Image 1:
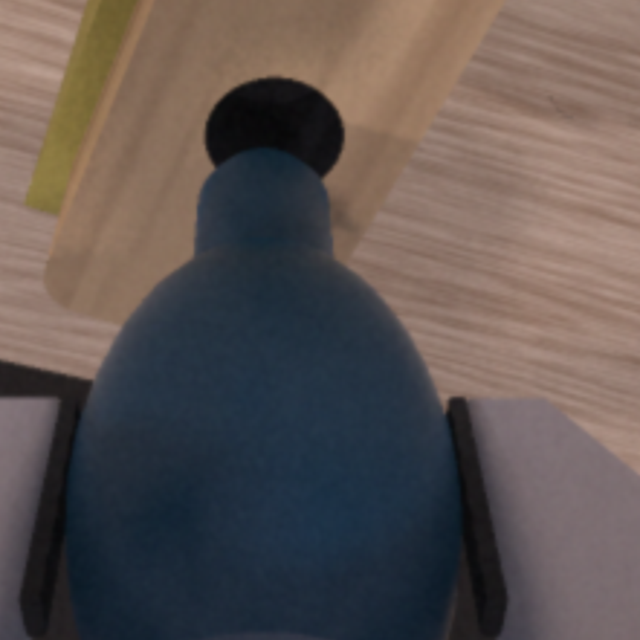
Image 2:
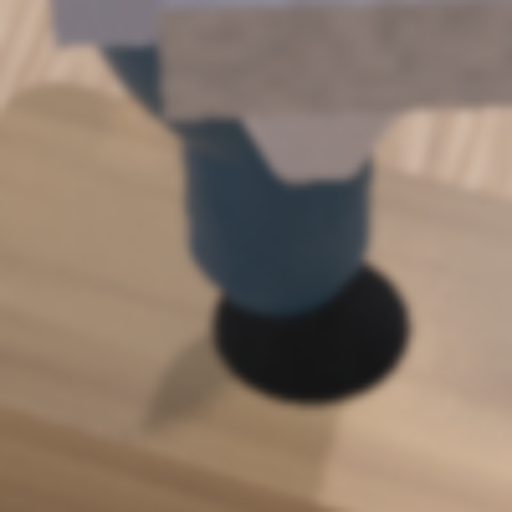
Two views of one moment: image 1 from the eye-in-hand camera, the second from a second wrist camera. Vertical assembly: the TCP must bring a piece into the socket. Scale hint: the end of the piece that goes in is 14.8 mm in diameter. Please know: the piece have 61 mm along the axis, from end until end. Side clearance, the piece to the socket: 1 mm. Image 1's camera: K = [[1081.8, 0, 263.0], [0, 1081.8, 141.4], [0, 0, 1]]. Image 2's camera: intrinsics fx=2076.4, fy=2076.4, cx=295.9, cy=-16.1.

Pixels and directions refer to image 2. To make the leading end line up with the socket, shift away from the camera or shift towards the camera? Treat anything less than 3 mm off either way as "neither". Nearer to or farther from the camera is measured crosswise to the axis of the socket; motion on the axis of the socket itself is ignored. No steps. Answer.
neither
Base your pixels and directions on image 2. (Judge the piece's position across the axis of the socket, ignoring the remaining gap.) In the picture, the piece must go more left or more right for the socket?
More right
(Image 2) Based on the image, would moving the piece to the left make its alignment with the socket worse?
Yes
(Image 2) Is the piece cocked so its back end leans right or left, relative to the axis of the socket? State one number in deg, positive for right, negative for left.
0
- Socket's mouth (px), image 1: (274, 138)
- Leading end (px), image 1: (263, 190)
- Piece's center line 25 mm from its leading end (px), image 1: (263, 343)
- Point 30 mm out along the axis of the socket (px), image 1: (277, 309)
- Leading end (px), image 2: (278, 259)
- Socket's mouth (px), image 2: (311, 324)
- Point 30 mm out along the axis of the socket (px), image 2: (313, 64)
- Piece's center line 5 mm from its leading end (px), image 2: (278, 217)
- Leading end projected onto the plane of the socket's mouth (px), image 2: (279, 313)
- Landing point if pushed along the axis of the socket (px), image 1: (263, 156)
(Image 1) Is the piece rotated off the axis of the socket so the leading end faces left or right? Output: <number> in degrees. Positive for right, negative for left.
0
